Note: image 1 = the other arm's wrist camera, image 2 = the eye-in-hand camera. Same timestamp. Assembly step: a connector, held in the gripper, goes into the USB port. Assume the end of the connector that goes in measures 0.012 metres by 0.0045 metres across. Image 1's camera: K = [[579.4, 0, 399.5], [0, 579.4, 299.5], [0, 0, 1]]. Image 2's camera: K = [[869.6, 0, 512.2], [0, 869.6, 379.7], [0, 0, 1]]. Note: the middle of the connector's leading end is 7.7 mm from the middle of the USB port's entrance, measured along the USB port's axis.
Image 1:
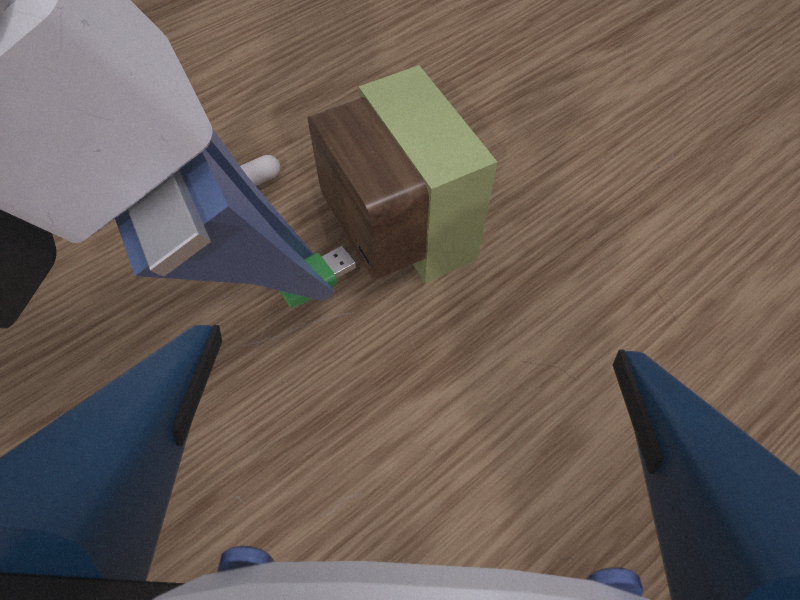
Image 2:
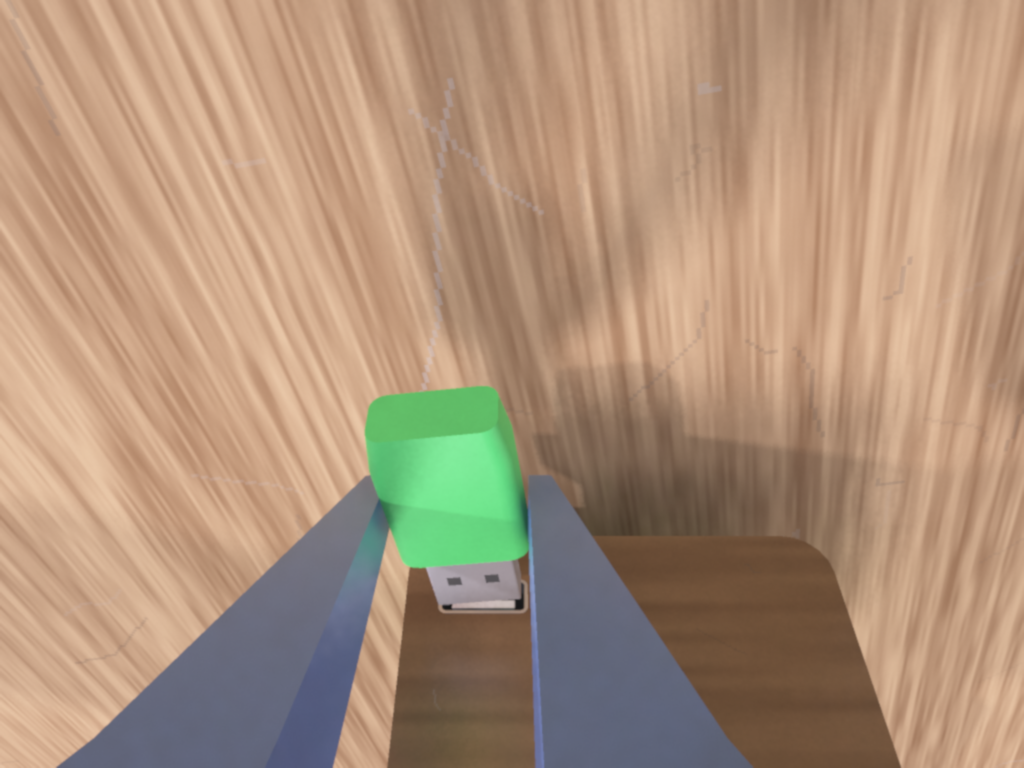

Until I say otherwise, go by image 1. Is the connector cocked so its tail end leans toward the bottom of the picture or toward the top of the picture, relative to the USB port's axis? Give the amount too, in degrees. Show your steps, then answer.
Leading end at [349, 256]
30 mm back along its center line: [293, 286]
If it were straight, that would be at [290, 281]
The difference has a component of 6.1 px toward the bottom of the picture
At about 2.18 px/mm, that's 6.1 / 2.18 = 2.8 mm
Its tail end leans asin(2.8 / 30) = 5° that way, so its leading end points toward the top of the picture
Answer: Down, 5 degrees
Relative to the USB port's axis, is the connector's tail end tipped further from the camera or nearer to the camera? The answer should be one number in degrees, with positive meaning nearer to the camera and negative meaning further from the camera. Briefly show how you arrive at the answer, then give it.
If it were straight, the connector would be seen about 80° from end-on
It's seen about 74° from end-on
Its tail end leans 80 - 74 = 6° nearer to the camera, so its leading end points further from the camera
Answer: 6
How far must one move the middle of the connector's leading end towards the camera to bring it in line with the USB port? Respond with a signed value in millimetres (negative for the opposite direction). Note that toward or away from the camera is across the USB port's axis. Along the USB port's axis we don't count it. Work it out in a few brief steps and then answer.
Image 1: leading end at [349, 256], USB port at [364, 255]
Image 2: leading end at [480, 589], USB port at [483, 596]
Let g be the gap along the axis, d the offset away from image 1's camera, and s the offset downward in image 1
s ≈ -2.1 mm
In image 1 it looks 6.8 mm out along the axis: 0.98 g + 0.2 d = 6.8
In image 2 it looks -0.5 mm across the axis (right is positive): 0.59 d - 0.81 s = -0.5
Solving: g = 7.7 mm, d = -3.7 mm
Answer: -3.7
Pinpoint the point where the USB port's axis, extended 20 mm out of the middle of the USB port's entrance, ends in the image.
[326, 271]
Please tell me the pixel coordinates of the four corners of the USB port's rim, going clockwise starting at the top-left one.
[358, 242], [369, 261], [370, 267], [358, 248]
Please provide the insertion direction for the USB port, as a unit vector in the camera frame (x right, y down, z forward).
[0.89, -0.40, 0.23]
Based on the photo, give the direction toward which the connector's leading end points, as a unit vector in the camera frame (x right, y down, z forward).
[0.82, -0.48, 0.31]
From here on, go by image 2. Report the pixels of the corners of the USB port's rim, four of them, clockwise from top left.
[443, 582], [524, 582], [524, 610], [441, 610]
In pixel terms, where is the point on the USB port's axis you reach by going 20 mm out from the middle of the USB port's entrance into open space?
[480, 510]
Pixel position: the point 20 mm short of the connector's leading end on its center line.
[456, 501]
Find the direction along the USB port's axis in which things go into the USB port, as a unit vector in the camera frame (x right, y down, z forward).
[0.00, 0.76, 0.65]
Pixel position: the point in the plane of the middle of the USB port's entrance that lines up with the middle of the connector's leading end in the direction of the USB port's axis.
[481, 620]
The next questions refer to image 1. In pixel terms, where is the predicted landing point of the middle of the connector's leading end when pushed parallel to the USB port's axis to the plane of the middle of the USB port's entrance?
[363, 250]
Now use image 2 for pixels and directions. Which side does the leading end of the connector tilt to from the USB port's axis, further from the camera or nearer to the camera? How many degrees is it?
Further, 1 degree
